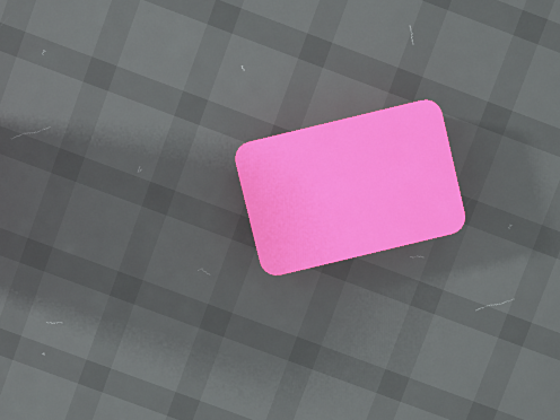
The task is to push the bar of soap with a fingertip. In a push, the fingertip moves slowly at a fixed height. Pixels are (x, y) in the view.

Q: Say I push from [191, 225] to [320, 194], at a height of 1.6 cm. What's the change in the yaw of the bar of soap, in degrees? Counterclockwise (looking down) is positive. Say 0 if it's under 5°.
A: 0

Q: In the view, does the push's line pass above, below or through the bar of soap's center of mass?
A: Through it

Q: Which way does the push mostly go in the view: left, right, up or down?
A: right
